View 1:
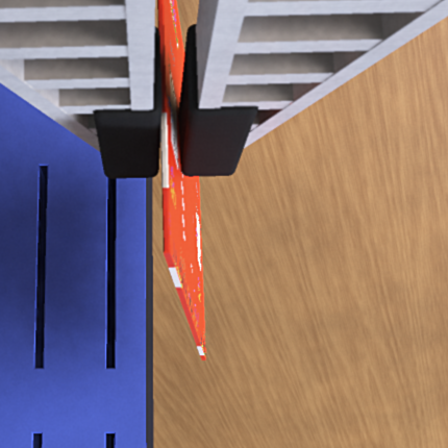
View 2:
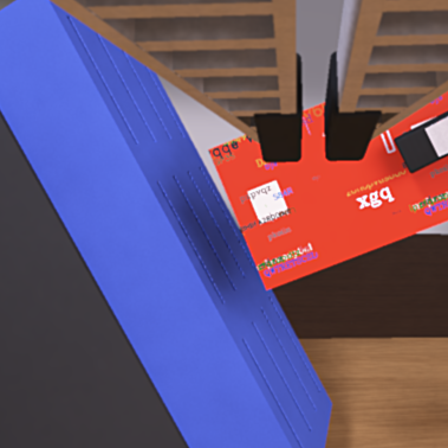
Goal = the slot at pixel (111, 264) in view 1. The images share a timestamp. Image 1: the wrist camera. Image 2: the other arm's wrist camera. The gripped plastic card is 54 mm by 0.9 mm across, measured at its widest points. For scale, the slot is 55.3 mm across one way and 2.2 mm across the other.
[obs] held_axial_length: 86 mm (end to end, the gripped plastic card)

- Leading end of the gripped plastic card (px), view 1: (199, 246)
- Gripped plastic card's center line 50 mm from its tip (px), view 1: (182, 164)
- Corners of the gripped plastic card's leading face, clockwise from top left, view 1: (194, 146), (197, 145), (205, 354), (201, 354)
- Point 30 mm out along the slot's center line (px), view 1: (105, 242)
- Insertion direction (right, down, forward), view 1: [0.01, 0.20, 0.98]
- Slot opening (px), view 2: (191, 242)
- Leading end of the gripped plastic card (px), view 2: (237, 220)
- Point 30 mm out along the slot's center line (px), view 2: (255, 210)
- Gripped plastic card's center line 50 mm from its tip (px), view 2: (370, 168)
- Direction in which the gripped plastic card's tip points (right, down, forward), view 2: [-0.93, 0.36, 0.09]
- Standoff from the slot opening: 28 mm
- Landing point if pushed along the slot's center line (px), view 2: (171, 254)
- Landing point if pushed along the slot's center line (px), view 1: (193, 266)

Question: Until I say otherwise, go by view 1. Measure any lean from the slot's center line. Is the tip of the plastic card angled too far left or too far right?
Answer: Too far right

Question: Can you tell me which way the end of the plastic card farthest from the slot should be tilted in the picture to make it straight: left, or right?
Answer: Right

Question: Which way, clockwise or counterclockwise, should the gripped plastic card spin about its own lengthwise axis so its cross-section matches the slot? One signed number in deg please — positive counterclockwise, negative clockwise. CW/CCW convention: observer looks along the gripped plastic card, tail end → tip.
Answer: -1

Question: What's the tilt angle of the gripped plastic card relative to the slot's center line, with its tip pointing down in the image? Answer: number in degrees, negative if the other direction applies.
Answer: 6

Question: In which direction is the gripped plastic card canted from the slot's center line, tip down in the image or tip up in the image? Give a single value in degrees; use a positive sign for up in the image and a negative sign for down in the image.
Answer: -6

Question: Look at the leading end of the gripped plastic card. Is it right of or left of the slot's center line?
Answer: Right

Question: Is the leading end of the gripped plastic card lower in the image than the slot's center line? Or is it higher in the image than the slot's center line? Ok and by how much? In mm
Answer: Lower, 1 mm

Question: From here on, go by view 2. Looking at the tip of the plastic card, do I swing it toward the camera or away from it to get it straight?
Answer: Away
